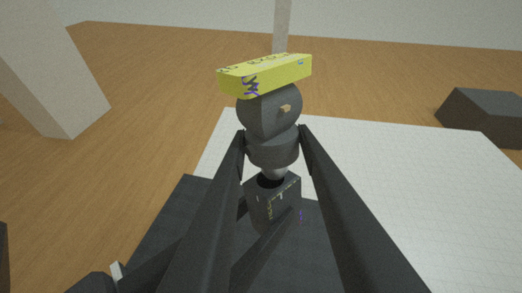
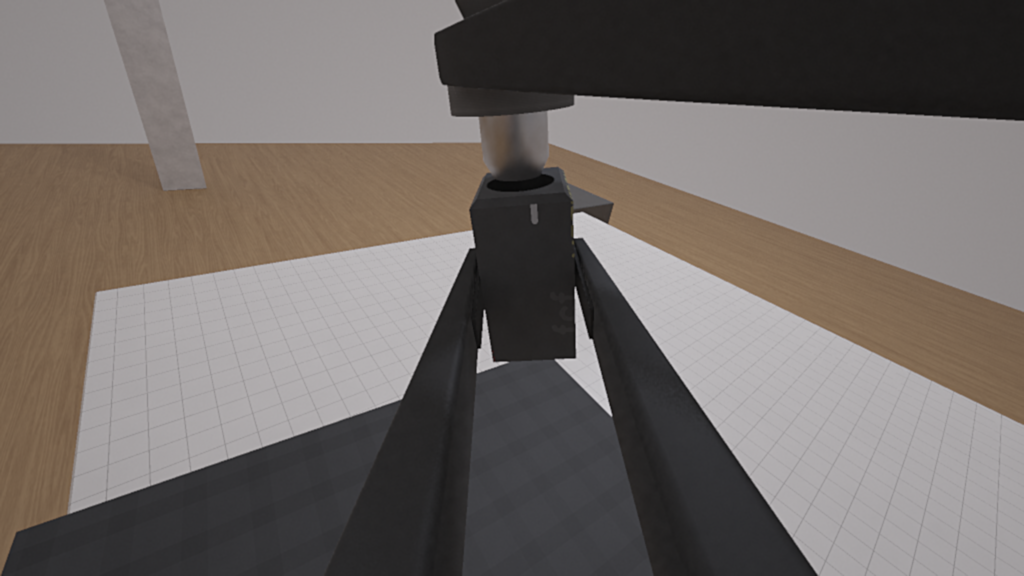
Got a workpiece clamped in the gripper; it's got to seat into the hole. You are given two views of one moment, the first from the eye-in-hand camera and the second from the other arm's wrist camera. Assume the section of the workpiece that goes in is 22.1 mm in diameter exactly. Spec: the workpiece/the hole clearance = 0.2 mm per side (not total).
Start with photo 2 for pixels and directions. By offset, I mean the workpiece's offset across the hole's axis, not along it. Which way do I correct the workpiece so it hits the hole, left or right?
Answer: right
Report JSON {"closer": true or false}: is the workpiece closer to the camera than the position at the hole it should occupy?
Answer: {"closer": false}
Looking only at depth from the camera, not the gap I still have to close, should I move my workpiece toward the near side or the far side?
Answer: Toward the near side.
